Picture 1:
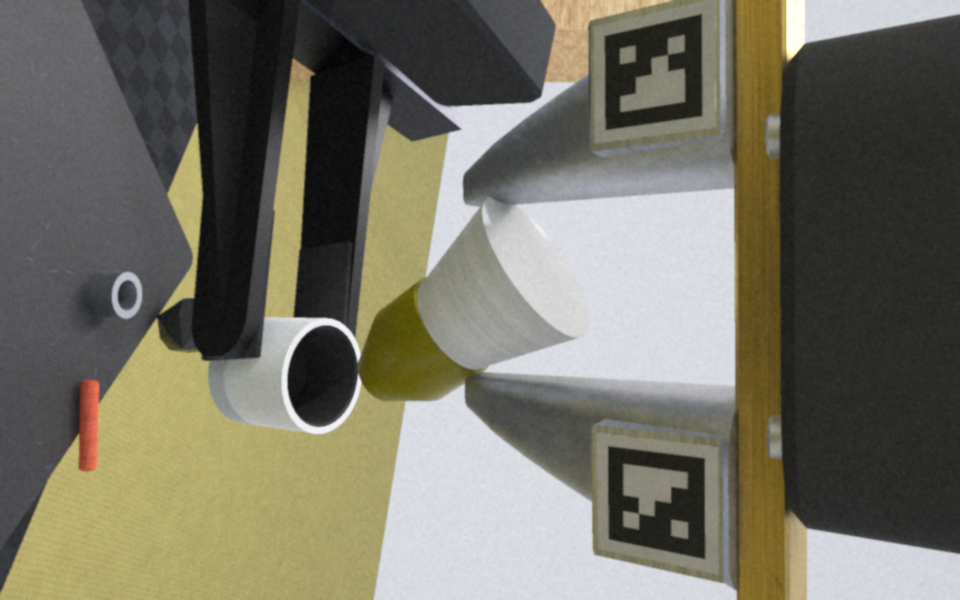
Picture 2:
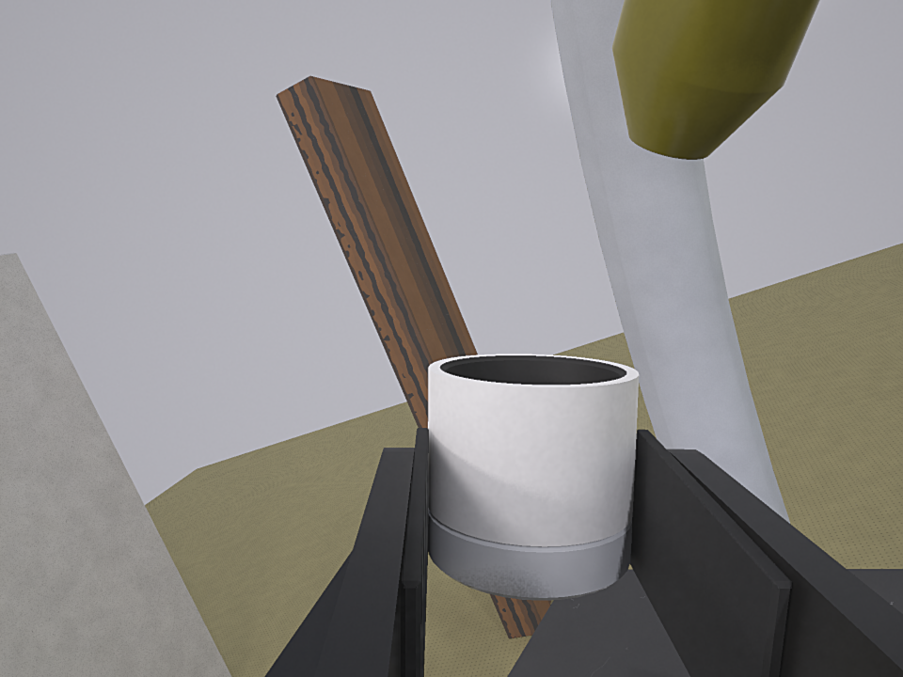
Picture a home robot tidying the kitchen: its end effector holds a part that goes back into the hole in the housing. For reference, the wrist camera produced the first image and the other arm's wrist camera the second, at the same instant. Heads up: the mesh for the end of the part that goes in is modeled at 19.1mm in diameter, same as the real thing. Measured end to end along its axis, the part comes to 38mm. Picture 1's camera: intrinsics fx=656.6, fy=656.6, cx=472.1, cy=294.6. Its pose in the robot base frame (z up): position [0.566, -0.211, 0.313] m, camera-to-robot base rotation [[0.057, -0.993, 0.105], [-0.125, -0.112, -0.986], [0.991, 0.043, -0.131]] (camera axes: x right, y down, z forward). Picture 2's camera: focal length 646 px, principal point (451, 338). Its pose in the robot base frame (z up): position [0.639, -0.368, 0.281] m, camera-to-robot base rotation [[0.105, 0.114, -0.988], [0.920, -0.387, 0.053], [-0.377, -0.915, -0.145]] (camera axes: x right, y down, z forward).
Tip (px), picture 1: (377, 377)
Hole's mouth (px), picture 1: (324, 375)
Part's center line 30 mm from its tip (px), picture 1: (500, 291)
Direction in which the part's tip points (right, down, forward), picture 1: [-0.73, 0.52, 0.43]
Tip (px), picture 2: (669, 143)
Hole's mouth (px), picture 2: (531, 368)
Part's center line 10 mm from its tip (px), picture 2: (698, 56)
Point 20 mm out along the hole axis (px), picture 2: (536, 205)
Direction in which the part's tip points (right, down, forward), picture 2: [-0.13, 0.79, 0.60]
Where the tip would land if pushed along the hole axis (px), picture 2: (658, 368)
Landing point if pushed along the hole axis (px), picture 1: (271, 369)
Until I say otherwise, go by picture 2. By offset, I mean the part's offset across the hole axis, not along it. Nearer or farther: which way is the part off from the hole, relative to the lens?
Farther
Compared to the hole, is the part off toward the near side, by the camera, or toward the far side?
Toward the far side, 4.1 mm.
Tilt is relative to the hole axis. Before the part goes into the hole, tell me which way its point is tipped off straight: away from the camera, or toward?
Away
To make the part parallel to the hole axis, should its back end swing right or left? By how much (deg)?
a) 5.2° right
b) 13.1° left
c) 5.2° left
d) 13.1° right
b
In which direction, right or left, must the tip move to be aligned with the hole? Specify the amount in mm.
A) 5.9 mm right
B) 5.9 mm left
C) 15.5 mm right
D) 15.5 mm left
D
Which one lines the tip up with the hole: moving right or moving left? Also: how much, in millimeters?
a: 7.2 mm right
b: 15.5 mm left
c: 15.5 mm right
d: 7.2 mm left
b
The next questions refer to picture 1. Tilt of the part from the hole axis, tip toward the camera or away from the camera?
Away
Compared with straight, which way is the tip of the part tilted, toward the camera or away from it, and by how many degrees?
Away from the camera, 5.5°
